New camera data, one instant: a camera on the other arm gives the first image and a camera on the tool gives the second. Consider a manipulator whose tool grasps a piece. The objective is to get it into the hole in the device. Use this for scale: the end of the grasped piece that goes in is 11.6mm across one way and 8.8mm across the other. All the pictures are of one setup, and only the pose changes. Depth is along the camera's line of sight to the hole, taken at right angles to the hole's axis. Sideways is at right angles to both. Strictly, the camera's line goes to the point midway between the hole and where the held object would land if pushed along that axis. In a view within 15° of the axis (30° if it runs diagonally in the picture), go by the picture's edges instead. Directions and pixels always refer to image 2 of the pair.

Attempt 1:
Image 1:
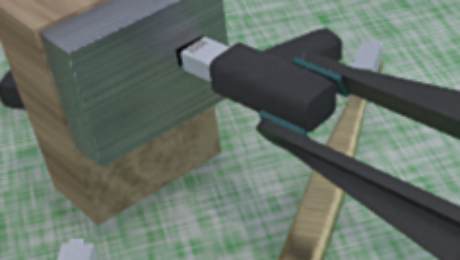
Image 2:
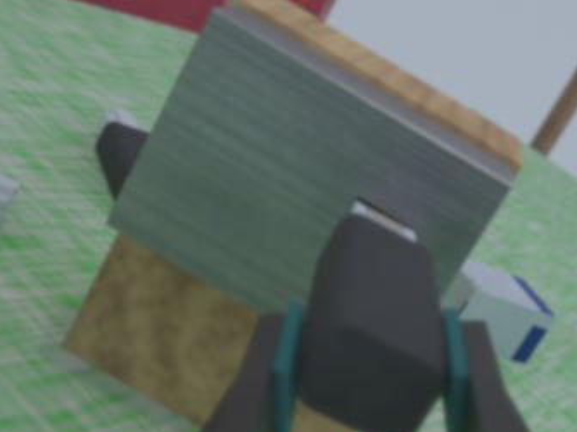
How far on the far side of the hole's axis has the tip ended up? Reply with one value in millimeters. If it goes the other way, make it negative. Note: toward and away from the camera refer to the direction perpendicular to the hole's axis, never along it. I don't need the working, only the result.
0.0
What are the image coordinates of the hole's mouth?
[377, 229]
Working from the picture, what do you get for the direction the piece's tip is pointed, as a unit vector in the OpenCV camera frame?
[-0.03, -0.30, 0.95]

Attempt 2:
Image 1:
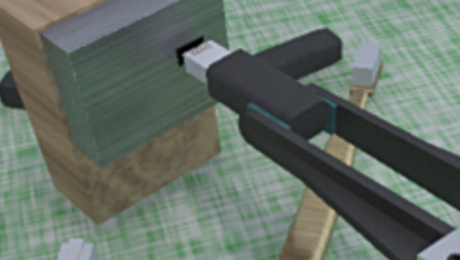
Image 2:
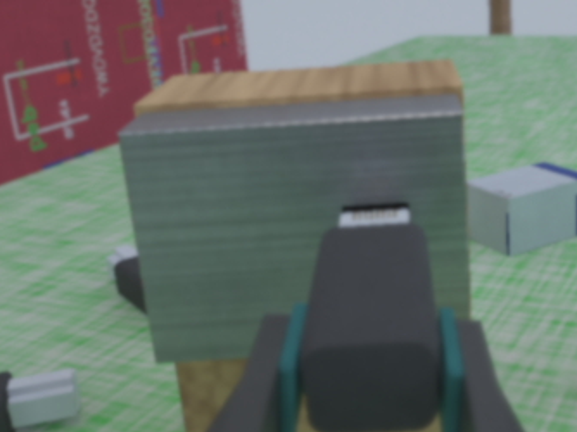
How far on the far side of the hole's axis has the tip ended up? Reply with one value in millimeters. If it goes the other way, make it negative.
-0.1
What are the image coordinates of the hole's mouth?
[376, 222]
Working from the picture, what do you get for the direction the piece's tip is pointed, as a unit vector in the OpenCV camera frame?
[-0.03, -0.31, 0.95]

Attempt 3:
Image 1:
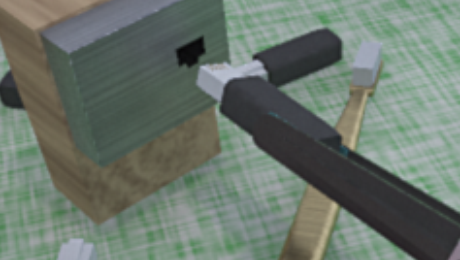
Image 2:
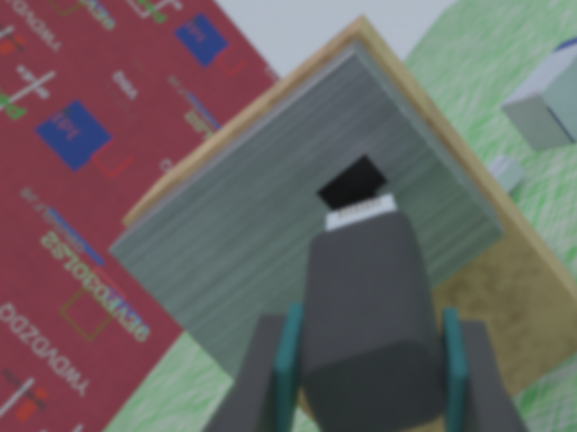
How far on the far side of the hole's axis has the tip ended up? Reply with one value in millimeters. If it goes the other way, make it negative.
2.9
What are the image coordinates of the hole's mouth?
[352, 187]
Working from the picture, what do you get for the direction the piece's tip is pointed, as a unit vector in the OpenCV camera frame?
[-0.07, -0.35, 0.93]

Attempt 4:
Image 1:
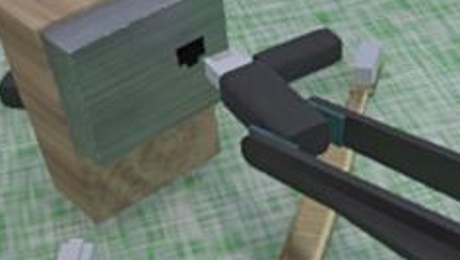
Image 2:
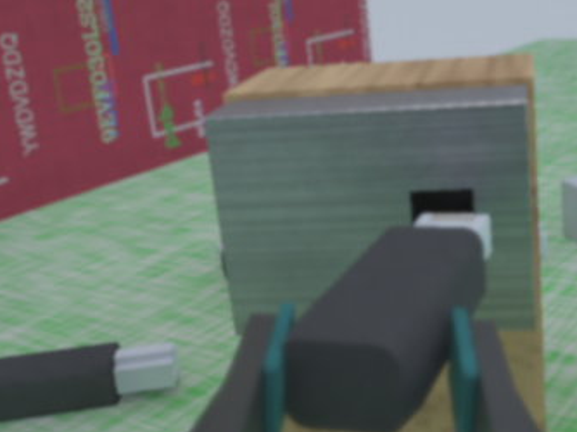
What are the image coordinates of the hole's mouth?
[442, 207]
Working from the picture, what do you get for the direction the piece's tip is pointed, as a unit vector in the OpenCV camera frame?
[0.29, -0.30, 0.91]

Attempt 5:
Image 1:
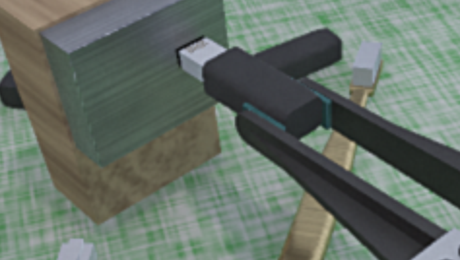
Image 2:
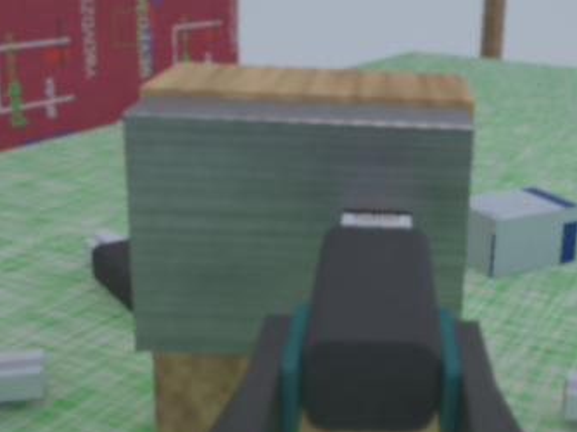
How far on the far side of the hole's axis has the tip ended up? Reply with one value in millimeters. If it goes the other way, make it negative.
0.0
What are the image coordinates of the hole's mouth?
[376, 229]
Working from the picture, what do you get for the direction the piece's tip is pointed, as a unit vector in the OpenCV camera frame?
[-0.03, -0.30, 0.95]

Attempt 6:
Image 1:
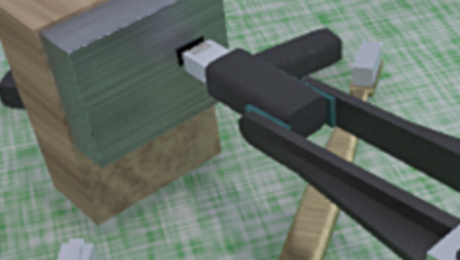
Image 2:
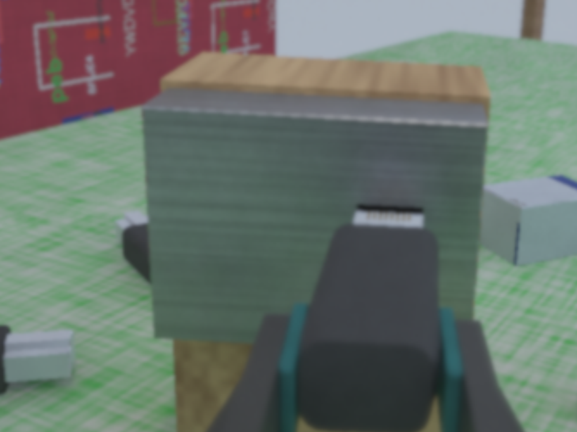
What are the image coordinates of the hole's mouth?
[389, 224]
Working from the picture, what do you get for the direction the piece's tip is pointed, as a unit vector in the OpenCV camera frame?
[0.02, -0.31, 0.95]
